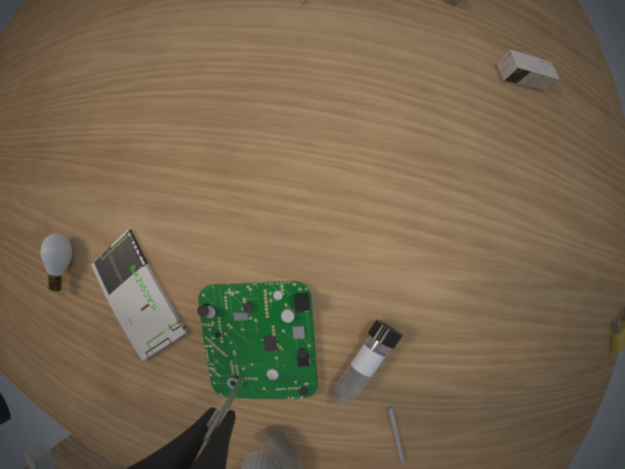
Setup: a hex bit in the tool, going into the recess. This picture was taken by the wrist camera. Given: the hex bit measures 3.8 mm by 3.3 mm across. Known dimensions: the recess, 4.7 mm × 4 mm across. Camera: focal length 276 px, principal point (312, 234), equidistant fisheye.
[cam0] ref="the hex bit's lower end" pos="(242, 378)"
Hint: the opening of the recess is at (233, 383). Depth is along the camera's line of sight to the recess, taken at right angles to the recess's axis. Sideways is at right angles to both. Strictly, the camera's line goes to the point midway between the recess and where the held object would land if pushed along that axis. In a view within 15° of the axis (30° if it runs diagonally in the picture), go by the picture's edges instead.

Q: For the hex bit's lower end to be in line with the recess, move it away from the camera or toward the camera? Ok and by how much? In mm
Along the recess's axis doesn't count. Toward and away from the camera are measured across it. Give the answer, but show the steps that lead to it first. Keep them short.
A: Tip at (242, 378), recess at (233, 383)
Gap along the axis ≈ 8.1 mm
Pushed straight in, it lands at (245, 373)
Its miss has a component of 15.2 px toward the camera
Scale that way ≈ 1.32 px/mm
Offset = 15.2 / 1.32 = 11.5 mm
=> 11.5 mm away

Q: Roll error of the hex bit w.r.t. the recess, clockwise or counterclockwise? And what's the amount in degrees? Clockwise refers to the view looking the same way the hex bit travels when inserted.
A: Can't tell exactly from this view: somewhere between 32° clockwise and 17° counterclockwise. I'd look again from closer, or from another side.
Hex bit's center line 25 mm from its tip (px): (230, 399)
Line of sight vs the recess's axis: 33°
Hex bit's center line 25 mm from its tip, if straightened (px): (230, 399)
